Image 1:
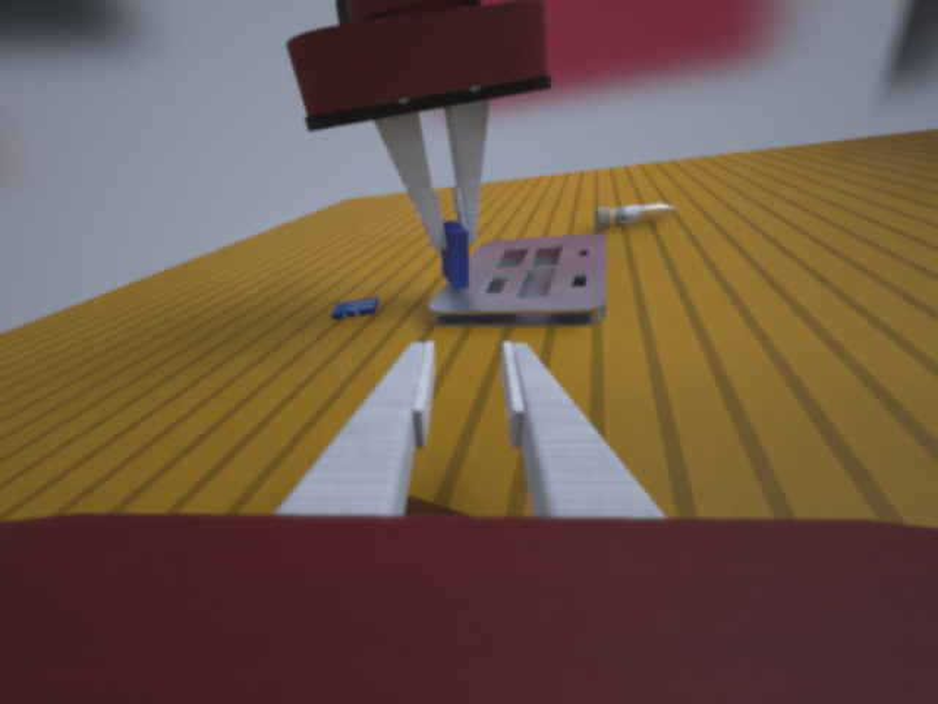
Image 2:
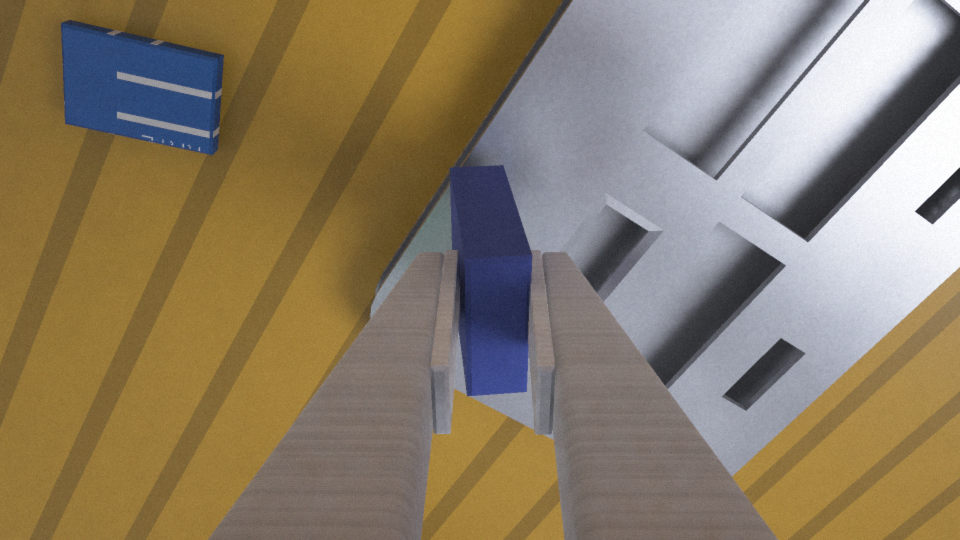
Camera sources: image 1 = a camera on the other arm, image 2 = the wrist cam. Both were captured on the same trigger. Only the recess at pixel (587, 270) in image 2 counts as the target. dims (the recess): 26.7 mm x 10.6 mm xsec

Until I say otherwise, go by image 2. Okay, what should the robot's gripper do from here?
Tilt the held workpiece's back end 5° left and 5° toward the camera, pivoting on its leading end. Twist it 33° clockwise, as seen from its back end. Shift the held workpiece 20 mm right and 15 mm away from the camera. Then push it straight in.
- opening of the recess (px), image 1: (496, 283)
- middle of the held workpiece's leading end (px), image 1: (455, 281)
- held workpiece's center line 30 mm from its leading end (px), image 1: (453, 232)
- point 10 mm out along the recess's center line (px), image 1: (494, 267)
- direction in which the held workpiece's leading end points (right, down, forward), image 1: [0.03, 0.86, 0.51]
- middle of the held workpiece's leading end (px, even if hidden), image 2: (476, 227)
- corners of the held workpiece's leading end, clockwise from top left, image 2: (453, 169), (498, 167), (497, 279), (456, 282)
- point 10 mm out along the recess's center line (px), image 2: (594, 295)
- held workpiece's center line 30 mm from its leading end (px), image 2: (495, 318)
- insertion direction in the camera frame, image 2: [0.00, -0.47, 0.88]
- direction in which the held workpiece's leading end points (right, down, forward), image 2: [-0.10, -0.52, 0.85]
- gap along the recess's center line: 3 mm
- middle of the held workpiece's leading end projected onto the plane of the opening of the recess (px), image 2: (476, 220)
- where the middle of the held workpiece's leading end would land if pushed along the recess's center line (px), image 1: (456, 286)
